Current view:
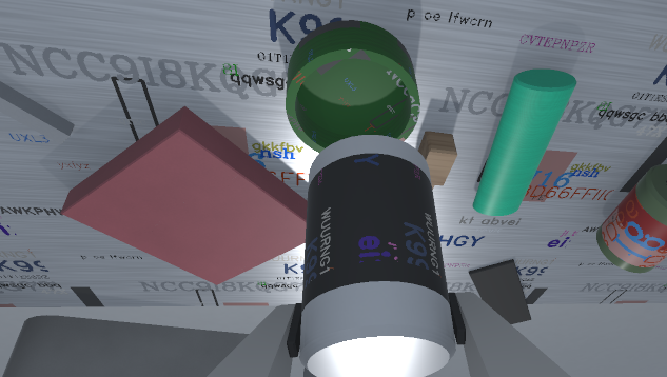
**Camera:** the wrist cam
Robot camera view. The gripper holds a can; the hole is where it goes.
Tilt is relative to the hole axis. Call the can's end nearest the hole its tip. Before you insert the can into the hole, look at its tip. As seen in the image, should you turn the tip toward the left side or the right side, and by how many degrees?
The left side, 1.6 degrees
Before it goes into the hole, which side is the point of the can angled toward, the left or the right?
It's angled toward the right.
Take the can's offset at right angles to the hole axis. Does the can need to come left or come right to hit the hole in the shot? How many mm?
Left, 3.9 mm
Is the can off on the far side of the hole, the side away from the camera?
No
